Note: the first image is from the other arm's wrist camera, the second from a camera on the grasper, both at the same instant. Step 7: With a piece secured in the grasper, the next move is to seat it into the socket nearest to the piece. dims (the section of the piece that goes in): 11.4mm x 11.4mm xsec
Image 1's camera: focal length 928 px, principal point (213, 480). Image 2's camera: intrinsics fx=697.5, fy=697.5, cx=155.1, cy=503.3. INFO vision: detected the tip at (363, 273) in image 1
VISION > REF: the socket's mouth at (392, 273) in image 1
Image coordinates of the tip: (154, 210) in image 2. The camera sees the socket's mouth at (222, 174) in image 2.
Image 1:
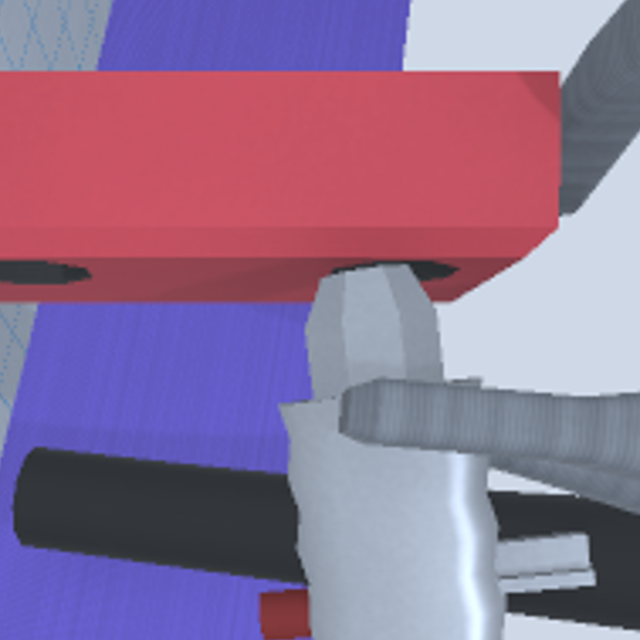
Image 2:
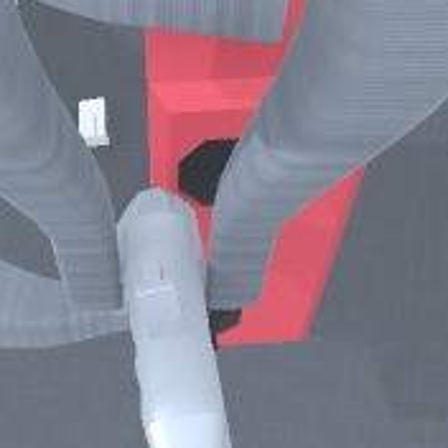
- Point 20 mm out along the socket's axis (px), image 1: (390, 474)
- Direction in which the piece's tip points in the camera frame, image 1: [-0.14, -0.99, -0.10]
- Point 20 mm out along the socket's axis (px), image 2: (233, 297)
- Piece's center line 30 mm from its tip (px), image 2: (180, 380)
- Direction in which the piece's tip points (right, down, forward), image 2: [-0.11, -0.90, 0.43]
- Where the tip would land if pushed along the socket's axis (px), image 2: (153, 200)
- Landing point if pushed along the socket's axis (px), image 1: (364, 252)
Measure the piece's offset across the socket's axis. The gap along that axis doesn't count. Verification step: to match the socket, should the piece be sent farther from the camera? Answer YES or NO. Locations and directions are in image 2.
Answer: NO
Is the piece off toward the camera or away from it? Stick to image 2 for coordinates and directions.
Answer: away
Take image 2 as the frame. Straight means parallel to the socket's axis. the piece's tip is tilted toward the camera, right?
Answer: no
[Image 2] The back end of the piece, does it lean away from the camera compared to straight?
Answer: No
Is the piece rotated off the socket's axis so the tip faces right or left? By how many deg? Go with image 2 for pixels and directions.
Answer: Left, 4.3°
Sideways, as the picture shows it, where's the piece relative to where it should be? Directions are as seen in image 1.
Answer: Too far left
